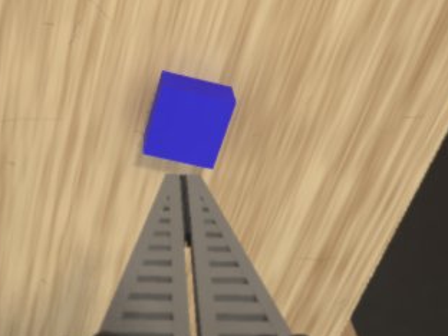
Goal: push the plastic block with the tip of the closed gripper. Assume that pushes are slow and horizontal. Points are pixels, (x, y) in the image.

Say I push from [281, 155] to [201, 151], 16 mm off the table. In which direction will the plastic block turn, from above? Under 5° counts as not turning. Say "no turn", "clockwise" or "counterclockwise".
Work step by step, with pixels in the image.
In the image, it goes mostly left.
The center of mass is at [187, 120]. Projected to the push's height, it's at [188, 124].
The push's line passes below the center of mass.
Pushing left, below the center of mass, turns it clockwise.
Answer: clockwise
